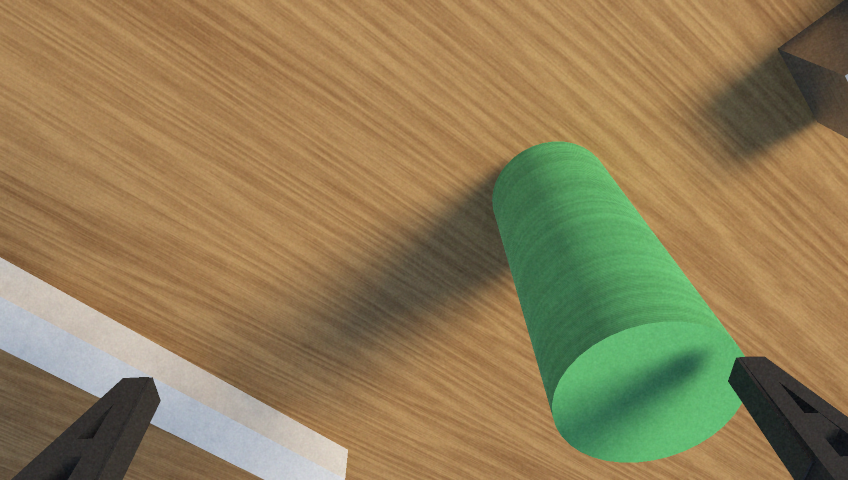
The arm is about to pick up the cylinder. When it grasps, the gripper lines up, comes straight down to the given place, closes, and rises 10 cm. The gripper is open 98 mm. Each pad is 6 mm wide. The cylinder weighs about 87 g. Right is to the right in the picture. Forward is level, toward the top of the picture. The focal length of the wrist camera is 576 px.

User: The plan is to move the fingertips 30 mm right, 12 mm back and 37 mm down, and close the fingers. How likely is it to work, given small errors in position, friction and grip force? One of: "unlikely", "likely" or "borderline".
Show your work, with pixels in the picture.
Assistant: Open fingertips: (354, 306) and (765, 293)
Their height above the table: 57 mm
Way in: clear.
The fingers overlap it by 31 mm from their tips.
Width at the pads: 38 mm
Once gripped, the pads press on it head-on.
Weight: about 87 g
Center of mass: (587, 271), 1 mm horizontally from the middle of where it's gripped
The pads can hold that.
Answer: likely

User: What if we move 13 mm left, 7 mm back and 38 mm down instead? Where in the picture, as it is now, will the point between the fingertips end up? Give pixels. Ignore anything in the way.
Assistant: (379, 288)

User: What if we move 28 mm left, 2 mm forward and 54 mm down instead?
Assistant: (321, 218)
